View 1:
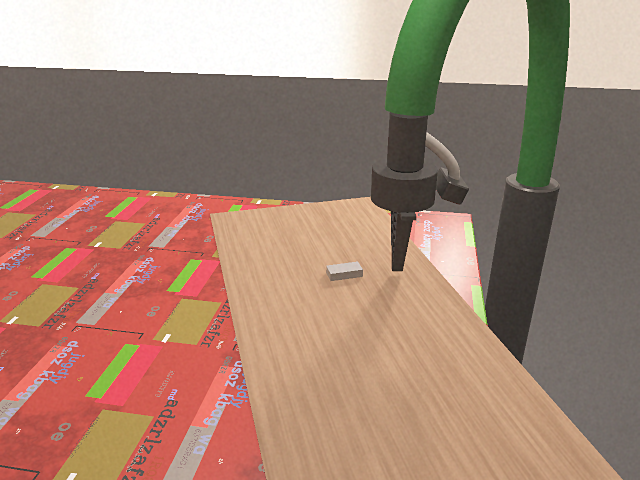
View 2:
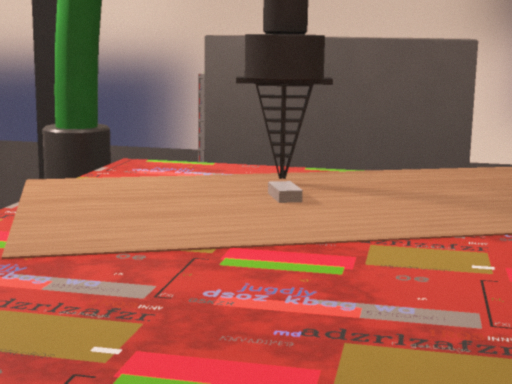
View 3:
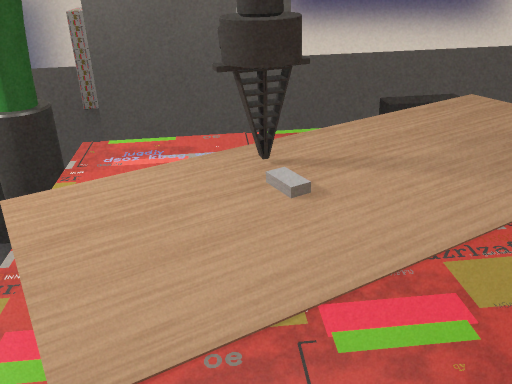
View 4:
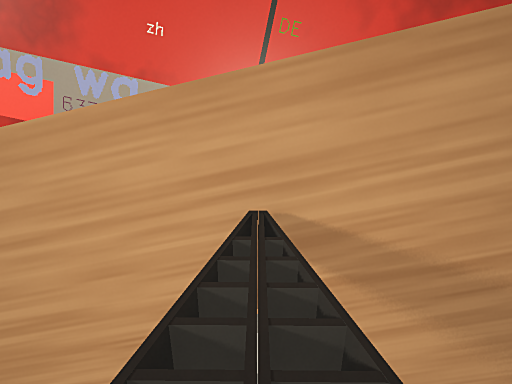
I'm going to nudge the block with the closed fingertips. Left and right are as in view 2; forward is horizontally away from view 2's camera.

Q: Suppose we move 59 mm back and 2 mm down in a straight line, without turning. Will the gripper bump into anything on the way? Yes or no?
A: Yes
